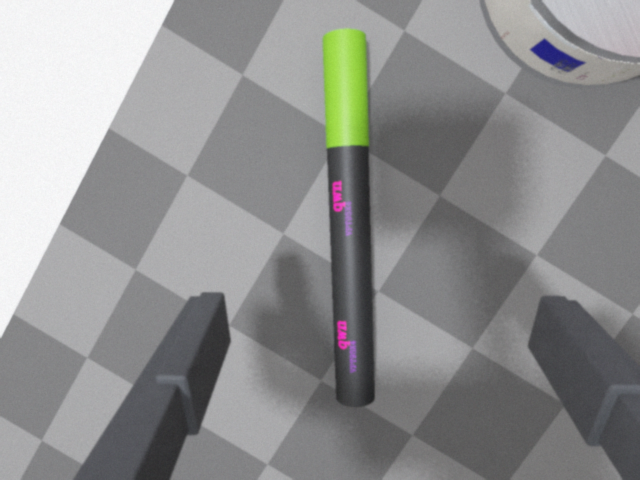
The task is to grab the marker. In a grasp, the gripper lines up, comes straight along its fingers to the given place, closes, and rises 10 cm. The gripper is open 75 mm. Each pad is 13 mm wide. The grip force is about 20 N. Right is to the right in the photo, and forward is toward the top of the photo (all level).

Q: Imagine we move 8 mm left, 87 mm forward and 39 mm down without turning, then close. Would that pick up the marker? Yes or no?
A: No

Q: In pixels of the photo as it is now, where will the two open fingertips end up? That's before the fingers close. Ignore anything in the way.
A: (228, 18) and (464, 13)

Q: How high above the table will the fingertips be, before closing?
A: 29 mm
